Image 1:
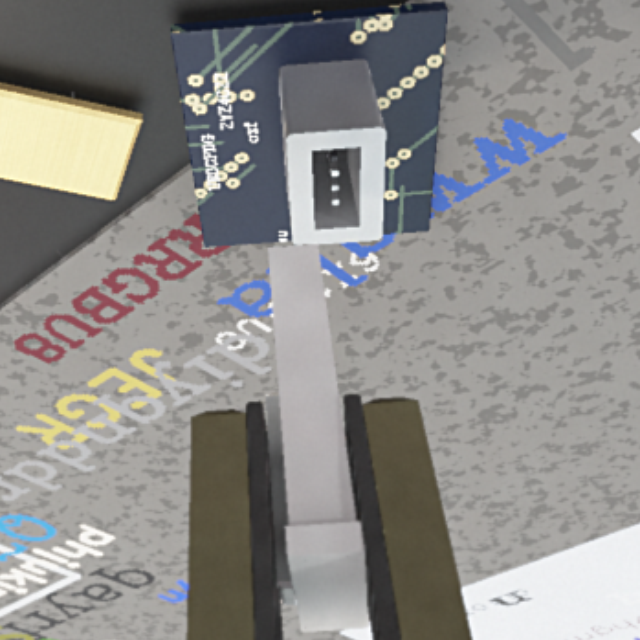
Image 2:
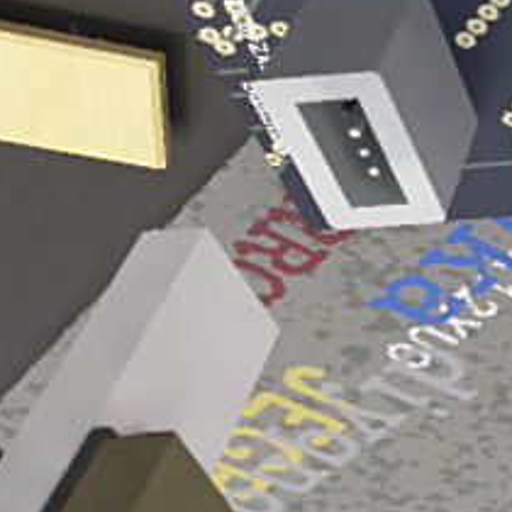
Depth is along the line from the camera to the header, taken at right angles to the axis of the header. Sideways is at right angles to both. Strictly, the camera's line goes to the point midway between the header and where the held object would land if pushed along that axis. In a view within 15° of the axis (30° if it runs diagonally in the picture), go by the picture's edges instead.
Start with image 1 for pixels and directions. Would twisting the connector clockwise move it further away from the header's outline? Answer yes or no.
No
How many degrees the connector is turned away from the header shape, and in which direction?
2° counterclockwise
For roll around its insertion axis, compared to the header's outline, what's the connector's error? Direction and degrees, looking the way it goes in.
Counterclockwise 2°
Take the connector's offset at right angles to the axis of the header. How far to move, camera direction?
1.6 mm away from the camera.
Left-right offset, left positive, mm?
5.8 mm
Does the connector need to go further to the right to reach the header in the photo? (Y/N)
Y
